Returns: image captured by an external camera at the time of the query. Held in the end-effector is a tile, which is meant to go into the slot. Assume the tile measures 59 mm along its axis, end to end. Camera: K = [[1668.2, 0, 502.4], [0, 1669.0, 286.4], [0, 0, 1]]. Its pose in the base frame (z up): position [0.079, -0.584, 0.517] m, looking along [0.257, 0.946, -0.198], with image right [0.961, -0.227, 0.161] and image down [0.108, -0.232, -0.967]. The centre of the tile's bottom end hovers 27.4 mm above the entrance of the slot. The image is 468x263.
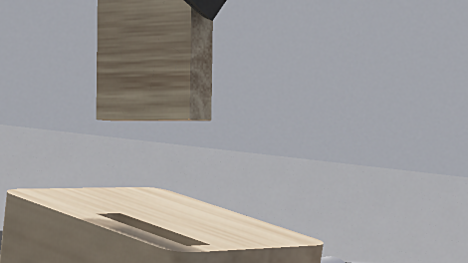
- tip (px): (152, 120)
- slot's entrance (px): (152, 229)
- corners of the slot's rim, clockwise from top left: (95, 213), (120, 213), (210, 244), (186, 246)
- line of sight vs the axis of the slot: 79°
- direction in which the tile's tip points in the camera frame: [-0.03, 1.00, 0.06]
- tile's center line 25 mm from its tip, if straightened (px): (165, 18)
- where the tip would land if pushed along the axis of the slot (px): (139, 229)

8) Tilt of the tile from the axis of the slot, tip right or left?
right

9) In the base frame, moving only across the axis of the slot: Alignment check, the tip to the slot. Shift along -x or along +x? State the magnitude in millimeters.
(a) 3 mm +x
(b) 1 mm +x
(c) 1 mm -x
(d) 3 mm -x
a

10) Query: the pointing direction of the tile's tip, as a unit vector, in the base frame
[0.10, -0.17, -0.98]

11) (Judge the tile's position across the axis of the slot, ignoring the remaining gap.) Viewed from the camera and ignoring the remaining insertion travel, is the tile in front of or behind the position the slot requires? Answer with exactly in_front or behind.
in_front

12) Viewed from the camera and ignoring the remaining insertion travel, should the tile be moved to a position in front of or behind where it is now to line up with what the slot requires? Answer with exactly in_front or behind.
behind

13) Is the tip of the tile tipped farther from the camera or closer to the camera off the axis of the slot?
closer

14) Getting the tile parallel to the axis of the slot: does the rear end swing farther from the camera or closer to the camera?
closer

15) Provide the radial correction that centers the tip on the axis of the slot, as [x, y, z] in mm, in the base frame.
[3.2, 3.1, 0.0]
